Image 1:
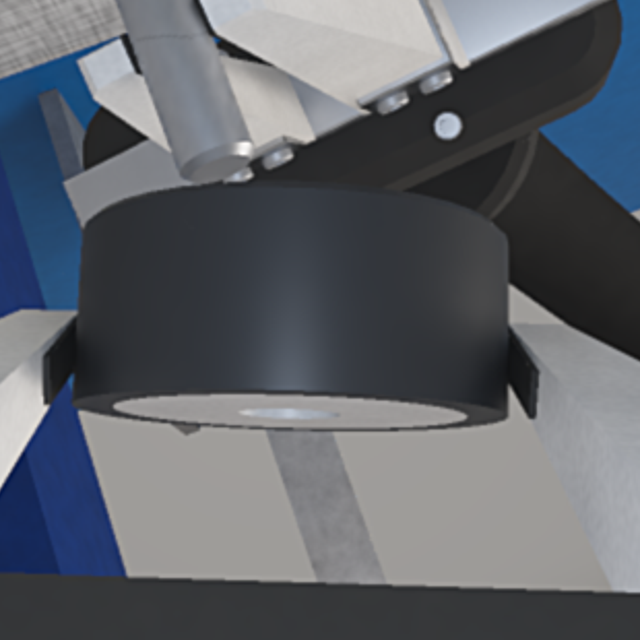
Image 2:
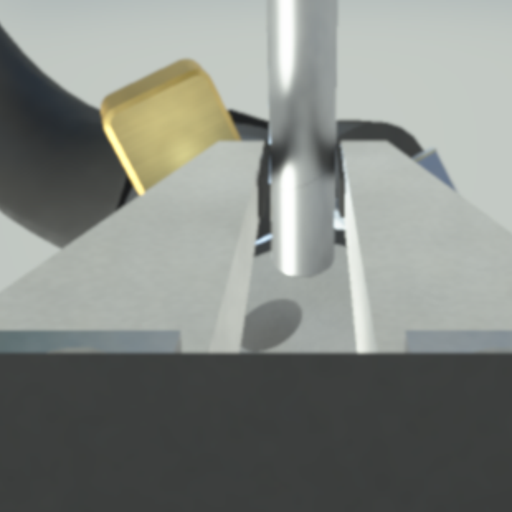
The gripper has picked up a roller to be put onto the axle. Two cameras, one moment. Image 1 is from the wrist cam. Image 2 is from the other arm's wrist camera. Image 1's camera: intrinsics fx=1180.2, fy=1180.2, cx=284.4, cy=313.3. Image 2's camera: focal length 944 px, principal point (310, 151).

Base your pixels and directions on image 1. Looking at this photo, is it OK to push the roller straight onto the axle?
Not yet. Swing the roller's tail end 22 degrees to the right, pivoting on its leading end. Move the roller 5 mm to the left and 1 mm further from the camera. Then push it straight on.
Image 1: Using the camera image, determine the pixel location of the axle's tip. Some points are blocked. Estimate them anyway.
(220, 169)
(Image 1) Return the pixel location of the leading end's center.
(294, 238)
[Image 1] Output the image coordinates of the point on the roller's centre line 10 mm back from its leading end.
(292, 333)
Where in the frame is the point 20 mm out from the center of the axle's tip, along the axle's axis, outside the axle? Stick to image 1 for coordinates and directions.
(284, 342)
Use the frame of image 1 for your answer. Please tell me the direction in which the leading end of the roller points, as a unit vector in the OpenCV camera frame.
[0.03, -0.98, 0.17]
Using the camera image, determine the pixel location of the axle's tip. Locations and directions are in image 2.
(303, 264)
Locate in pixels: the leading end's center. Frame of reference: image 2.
(269, 324)
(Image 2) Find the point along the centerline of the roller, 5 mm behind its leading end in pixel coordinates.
(282, 348)
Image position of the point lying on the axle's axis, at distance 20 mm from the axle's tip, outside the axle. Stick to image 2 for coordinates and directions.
(303, 377)
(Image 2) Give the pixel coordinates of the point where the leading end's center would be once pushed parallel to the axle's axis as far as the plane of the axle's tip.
(267, 263)
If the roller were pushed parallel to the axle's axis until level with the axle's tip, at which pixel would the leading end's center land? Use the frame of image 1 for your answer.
(260, 149)
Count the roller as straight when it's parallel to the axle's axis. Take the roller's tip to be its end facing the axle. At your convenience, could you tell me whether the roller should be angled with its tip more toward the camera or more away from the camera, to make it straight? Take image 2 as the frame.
Away
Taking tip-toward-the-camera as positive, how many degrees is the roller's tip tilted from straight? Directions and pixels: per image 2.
4 degrees
